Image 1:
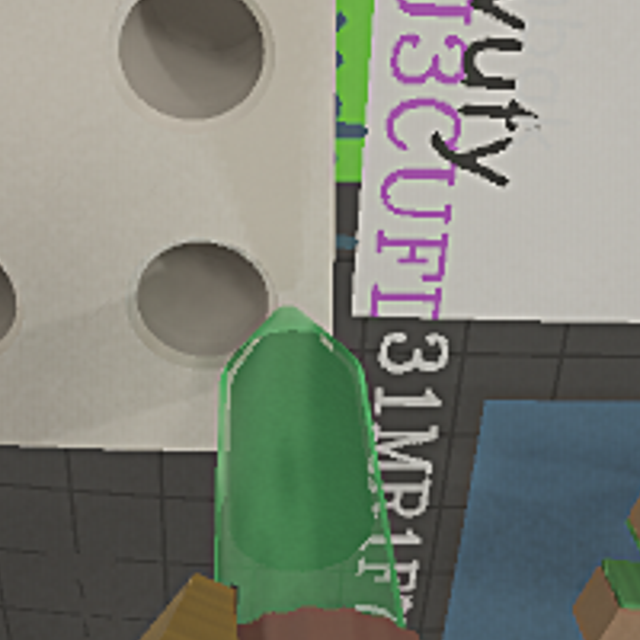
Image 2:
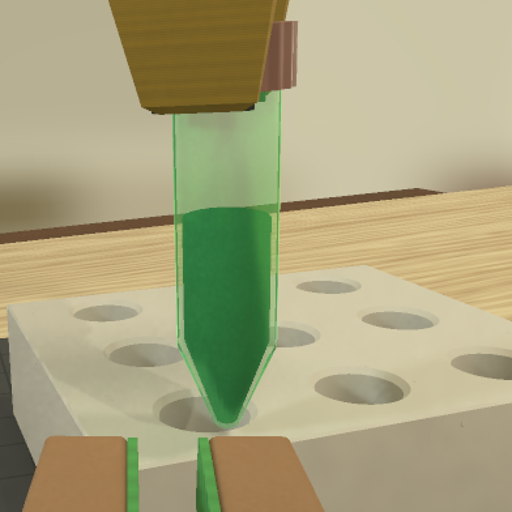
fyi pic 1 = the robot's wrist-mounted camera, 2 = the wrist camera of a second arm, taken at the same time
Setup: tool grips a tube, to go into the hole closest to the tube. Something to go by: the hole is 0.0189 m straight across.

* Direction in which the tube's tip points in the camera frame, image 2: [0.04, 0.95, 0.30]
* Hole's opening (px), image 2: (204, 408)
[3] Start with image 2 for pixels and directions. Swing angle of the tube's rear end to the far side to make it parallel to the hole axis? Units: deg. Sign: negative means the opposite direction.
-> 3
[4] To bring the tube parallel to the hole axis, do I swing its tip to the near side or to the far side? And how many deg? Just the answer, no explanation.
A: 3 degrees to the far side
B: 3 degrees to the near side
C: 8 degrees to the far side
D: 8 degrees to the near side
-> B
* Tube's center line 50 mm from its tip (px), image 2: (226, 163)
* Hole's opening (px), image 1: (201, 305)
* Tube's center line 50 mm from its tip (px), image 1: (305, 587)
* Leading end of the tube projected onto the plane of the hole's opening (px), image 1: (287, 310)
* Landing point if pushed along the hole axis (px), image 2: (226, 434)
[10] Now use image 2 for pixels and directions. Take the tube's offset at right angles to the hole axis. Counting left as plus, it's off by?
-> -4 mm
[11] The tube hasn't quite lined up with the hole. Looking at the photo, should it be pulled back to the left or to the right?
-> It should be pulled back to the left.
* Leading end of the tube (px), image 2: (226, 422)
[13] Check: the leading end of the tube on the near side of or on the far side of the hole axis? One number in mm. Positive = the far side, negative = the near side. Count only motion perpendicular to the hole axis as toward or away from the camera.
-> -11
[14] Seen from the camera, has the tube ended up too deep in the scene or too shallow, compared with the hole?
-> Too shallow
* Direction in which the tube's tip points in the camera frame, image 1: [-0.06, -0.42, 0.90]
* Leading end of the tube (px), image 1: (287, 319)
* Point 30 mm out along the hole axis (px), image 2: (204, 268)
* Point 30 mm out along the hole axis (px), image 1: (180, 436)
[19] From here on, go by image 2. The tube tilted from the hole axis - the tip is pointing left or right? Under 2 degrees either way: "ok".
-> ok
